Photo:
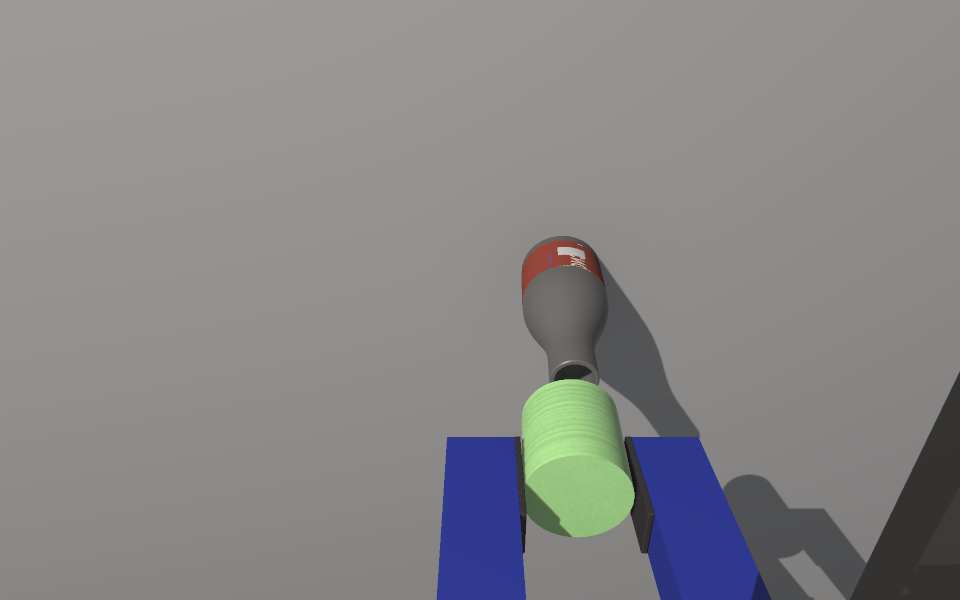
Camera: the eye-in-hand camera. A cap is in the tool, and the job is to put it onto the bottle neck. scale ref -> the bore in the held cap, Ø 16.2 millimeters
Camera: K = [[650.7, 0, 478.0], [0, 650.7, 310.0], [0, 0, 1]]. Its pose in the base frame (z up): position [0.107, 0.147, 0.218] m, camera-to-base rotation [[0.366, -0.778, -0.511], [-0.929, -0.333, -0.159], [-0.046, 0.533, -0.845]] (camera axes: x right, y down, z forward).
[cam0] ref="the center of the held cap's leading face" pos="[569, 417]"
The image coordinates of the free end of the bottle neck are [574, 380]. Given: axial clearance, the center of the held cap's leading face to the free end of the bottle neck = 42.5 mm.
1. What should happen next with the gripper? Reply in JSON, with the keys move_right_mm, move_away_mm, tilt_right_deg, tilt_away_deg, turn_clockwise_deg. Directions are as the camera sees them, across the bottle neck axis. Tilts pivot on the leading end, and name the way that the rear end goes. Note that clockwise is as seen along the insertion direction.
{"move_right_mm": 2.3, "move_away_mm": 23.9, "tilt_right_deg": 0, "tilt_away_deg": 3, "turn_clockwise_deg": 0}

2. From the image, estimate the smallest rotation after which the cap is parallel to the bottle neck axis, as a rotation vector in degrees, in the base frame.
[2, -3, 0]

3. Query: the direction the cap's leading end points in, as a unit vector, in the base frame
[-0.05, -0.03, -1.00]

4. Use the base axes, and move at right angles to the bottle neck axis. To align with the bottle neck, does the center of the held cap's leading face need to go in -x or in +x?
-x

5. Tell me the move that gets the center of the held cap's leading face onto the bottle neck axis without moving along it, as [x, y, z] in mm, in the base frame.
[-19.3, -14.3, 0.0]

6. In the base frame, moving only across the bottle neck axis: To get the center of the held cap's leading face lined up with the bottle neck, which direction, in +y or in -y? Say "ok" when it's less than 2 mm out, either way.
-y
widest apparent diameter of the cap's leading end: 96 px
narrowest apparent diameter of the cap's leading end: 75 px
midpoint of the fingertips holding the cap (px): [570, 454]
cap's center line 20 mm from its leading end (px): [576, 483]
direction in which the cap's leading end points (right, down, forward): [0.06, -0.49, 0.87]
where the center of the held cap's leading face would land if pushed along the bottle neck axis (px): [558, 313]
